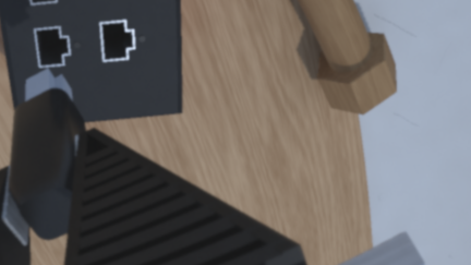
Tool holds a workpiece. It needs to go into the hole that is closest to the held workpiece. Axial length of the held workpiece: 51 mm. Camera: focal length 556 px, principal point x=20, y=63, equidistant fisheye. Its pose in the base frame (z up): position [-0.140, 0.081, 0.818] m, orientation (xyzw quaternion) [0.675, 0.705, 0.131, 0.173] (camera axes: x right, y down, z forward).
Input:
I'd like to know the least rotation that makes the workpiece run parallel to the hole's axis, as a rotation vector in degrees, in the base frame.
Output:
[2, 1, 0]

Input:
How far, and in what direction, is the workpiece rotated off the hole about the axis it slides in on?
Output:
23 degrees counterclockwise

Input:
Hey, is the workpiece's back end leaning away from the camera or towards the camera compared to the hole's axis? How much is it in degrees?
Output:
1 degree towards

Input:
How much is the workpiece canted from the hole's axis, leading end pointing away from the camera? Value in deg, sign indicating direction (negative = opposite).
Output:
1

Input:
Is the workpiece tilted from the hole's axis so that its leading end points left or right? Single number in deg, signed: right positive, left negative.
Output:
-2

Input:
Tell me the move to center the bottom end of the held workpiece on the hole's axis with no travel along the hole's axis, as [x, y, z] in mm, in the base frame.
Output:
[0.0, -0.2, 0.0]
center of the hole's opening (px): x=49, y=47
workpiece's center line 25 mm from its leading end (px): x=50, y=141
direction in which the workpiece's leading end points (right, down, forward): [0.02, -0.40, 0.92]
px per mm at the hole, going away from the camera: 3.0
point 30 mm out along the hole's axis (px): x=47, y=92
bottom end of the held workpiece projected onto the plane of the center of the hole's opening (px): x=50, y=47
